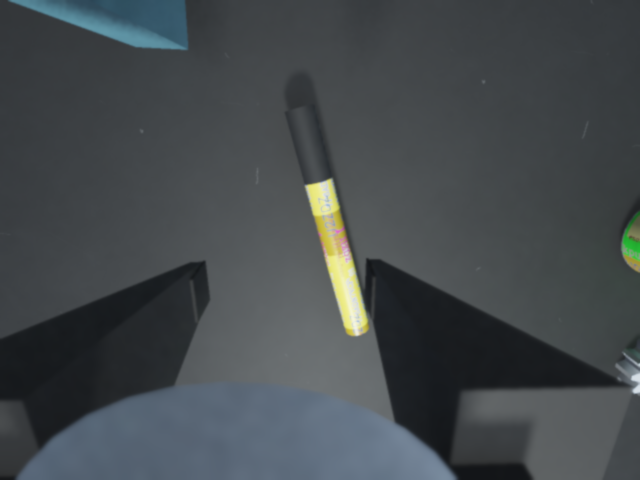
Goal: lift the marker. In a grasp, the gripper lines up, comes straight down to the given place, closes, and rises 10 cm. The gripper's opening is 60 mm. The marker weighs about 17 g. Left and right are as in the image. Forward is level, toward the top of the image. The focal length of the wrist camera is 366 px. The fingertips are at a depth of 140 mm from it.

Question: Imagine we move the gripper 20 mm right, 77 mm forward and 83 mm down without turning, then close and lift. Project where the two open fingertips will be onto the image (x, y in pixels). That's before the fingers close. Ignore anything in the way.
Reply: (273, 77) and (387, 77)

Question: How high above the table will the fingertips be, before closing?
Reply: 4 mm

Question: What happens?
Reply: The fingers miss it, and close on air.
